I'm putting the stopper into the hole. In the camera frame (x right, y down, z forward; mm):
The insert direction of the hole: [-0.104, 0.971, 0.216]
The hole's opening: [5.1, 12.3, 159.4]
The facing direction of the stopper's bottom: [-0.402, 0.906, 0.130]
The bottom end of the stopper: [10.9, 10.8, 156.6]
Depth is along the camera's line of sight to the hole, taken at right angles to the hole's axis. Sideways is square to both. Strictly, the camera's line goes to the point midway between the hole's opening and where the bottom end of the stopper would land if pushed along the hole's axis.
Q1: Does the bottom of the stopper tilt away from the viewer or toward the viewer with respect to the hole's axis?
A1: toward

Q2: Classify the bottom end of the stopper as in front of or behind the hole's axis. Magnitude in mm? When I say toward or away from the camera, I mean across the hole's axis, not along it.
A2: in front, 2 mm

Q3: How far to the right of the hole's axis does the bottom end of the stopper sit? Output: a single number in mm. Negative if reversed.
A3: +6

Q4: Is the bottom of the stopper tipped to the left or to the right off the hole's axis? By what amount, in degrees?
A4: left, 17 deg
